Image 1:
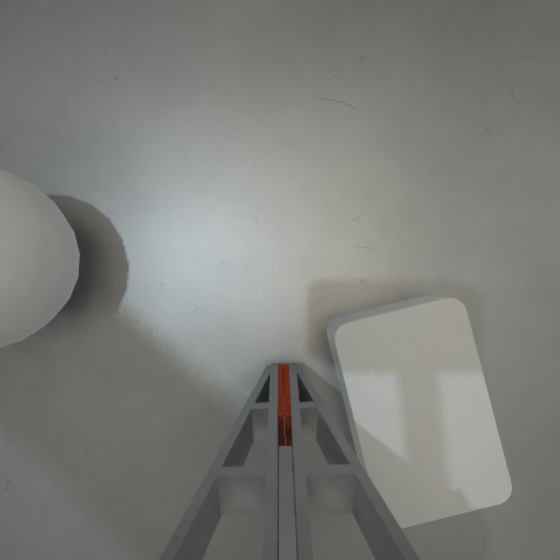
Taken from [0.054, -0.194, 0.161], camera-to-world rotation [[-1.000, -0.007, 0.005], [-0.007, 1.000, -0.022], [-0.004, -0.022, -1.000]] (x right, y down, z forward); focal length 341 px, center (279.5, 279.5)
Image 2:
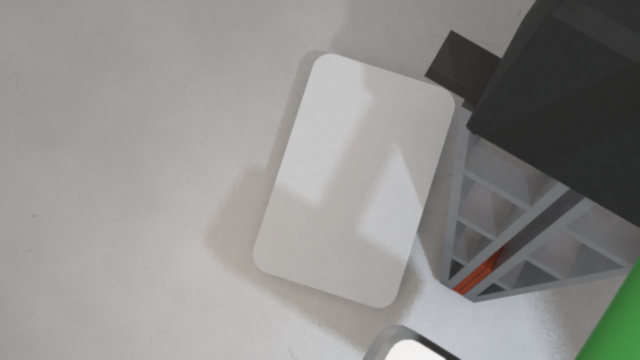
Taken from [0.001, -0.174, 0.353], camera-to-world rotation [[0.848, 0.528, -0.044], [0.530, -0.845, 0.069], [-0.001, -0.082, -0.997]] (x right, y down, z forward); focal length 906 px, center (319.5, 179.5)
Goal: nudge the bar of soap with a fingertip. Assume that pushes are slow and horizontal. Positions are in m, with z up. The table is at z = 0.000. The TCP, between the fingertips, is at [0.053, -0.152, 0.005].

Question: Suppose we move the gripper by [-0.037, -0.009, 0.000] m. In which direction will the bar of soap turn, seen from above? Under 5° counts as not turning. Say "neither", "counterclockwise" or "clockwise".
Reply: clockwise

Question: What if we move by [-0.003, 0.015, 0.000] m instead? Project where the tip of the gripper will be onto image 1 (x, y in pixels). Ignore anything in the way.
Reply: [290, 410]

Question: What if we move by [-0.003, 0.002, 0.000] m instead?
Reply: [290, 382]

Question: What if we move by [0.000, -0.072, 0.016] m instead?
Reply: [285, 213]

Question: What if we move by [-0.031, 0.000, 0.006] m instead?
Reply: [354, 383]
